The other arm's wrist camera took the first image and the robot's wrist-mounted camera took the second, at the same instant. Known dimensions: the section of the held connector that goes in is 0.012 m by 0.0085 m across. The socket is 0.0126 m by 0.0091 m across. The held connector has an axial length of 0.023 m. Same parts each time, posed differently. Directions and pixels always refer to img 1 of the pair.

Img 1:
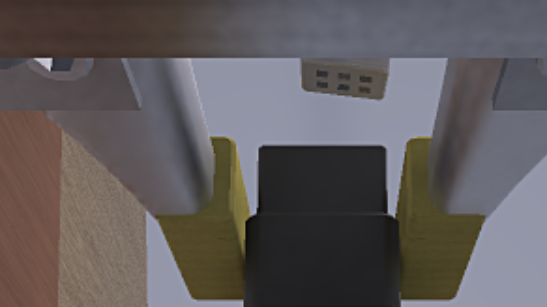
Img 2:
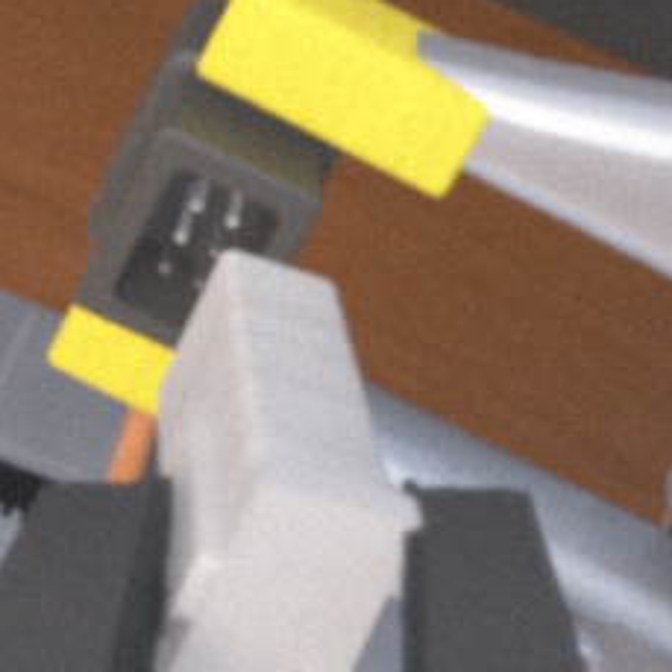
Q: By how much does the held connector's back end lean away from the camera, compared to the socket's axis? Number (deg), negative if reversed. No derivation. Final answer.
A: -9

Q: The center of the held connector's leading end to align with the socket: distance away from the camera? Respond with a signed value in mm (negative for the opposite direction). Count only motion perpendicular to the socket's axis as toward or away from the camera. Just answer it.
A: +4

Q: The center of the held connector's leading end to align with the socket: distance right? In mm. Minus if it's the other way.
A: -3
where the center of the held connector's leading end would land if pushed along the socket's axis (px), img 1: (343, 154)

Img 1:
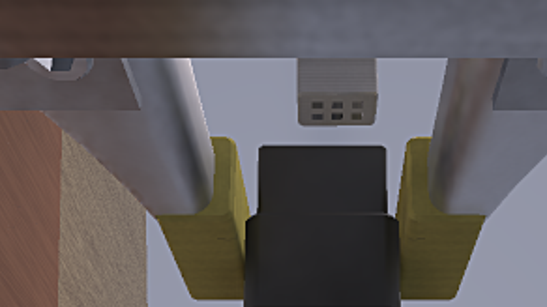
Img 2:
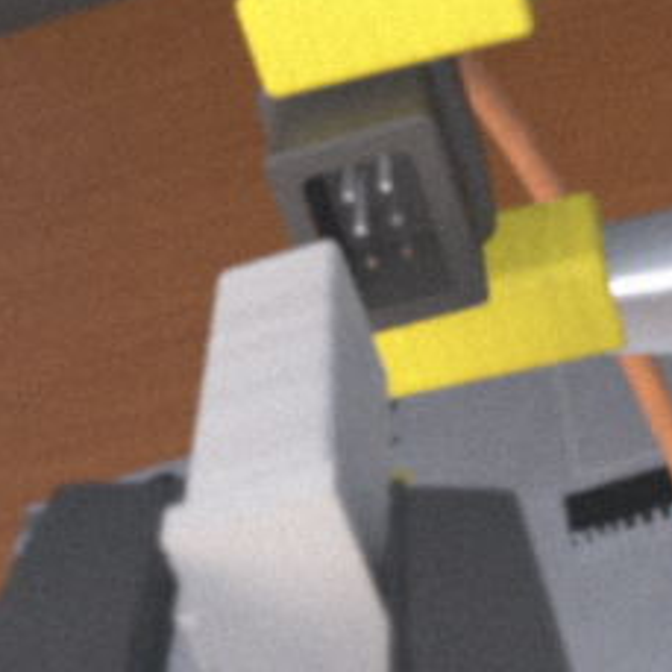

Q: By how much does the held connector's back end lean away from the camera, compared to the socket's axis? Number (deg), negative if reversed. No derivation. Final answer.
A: -2

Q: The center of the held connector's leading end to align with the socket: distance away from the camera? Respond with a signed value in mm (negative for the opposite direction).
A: -5

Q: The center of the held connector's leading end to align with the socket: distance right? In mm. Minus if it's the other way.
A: -2
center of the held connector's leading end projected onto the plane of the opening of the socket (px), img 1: (337, 187)

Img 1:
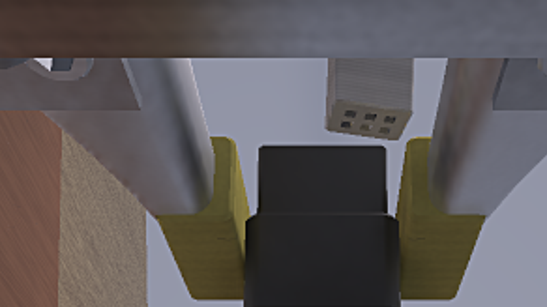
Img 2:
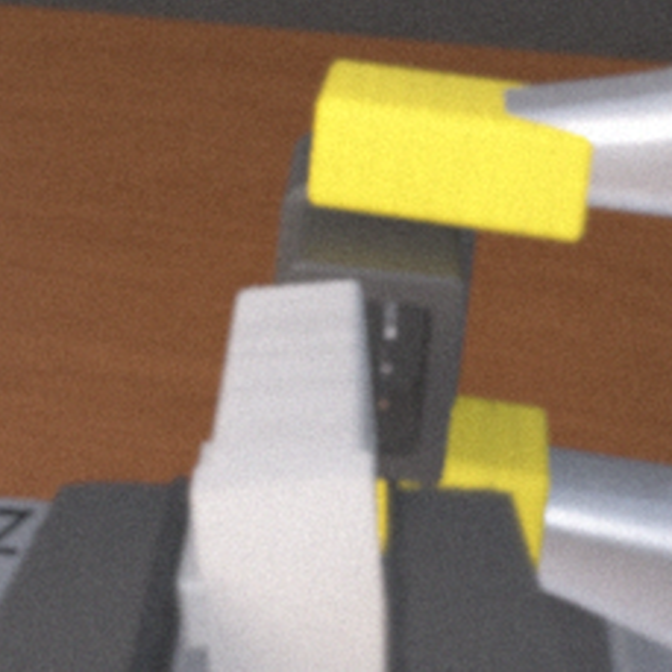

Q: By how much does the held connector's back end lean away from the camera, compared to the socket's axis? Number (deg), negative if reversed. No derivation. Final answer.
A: -2

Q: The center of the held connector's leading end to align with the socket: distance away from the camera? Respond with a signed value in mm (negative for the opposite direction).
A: -5

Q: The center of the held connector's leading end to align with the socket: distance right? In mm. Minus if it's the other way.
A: -7
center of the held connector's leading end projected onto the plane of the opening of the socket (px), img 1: (368, 187)

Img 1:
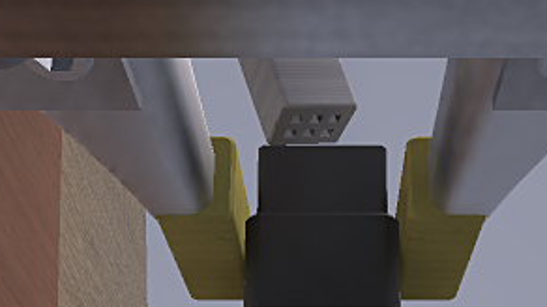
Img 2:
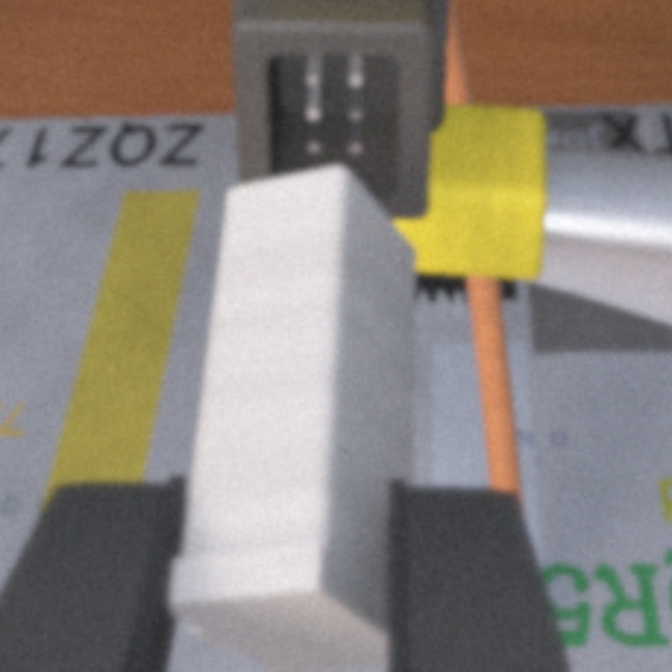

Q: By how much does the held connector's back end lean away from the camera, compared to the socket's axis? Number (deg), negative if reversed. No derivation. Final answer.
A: +1

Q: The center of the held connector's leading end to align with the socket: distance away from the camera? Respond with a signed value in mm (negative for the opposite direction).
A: 0

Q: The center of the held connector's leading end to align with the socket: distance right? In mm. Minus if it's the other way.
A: +2
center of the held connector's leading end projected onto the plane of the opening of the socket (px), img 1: (312, 171)

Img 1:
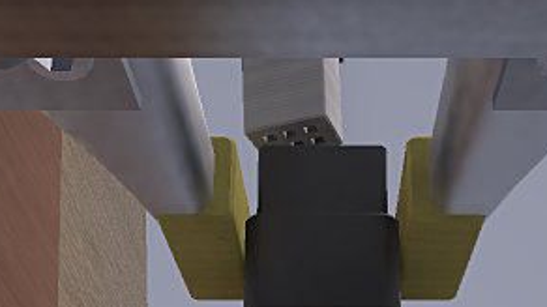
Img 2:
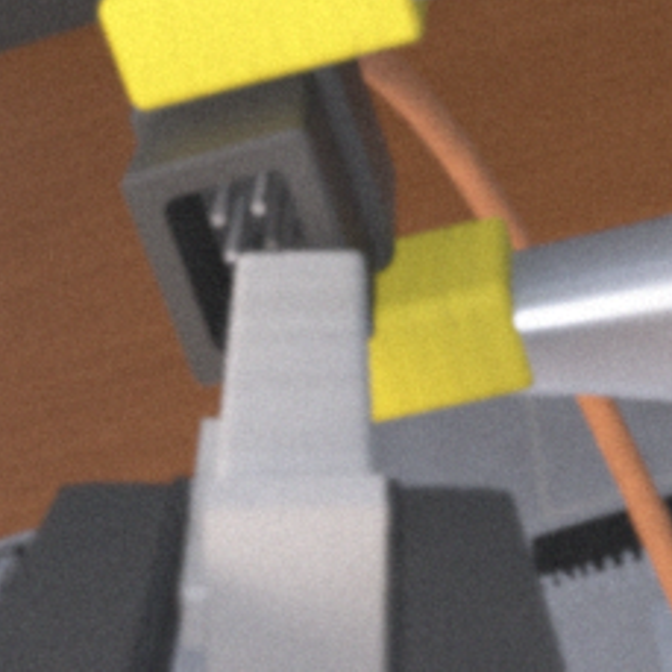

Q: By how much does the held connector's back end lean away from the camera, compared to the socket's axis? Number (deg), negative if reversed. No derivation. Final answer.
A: -2

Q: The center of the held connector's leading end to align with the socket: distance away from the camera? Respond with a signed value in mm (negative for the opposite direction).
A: +3

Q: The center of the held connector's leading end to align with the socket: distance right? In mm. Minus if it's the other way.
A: +4
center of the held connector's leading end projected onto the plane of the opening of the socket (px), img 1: (293, 160)

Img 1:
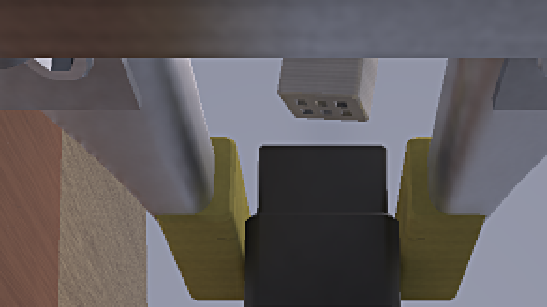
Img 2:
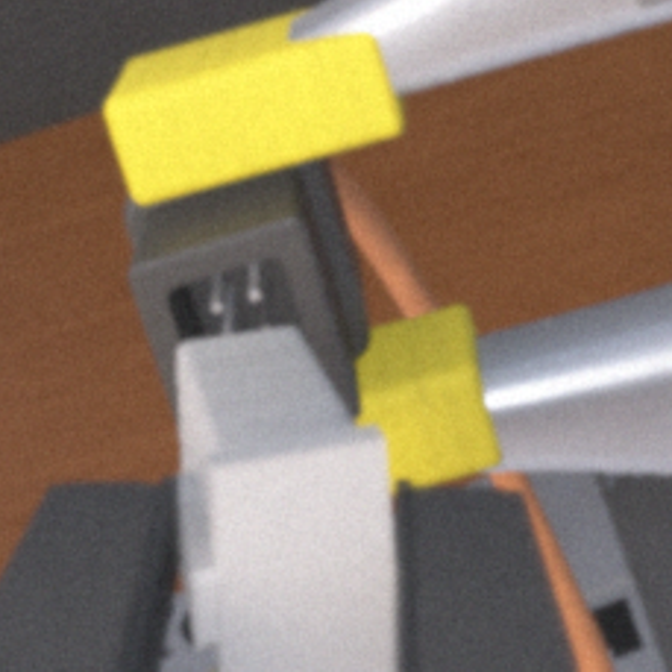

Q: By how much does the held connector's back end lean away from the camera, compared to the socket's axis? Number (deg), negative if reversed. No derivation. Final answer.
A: -13

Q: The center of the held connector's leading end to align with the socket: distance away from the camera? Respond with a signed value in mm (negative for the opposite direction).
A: 0

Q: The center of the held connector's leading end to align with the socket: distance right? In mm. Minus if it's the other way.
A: 0
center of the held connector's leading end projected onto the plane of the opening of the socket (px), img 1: (323, 170)
